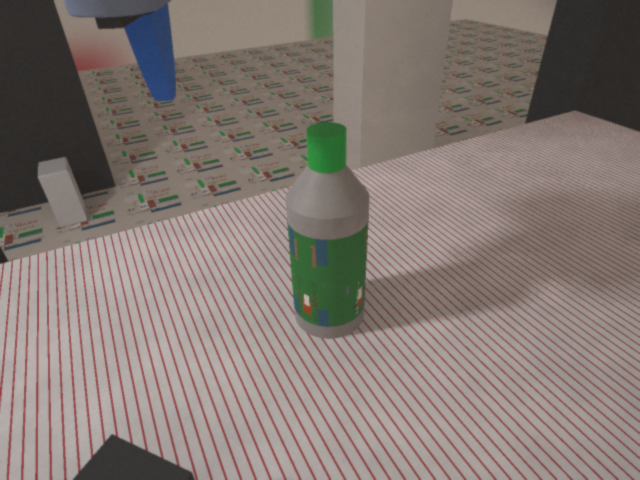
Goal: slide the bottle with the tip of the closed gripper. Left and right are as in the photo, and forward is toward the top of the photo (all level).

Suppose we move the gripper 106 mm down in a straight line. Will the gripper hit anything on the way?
No
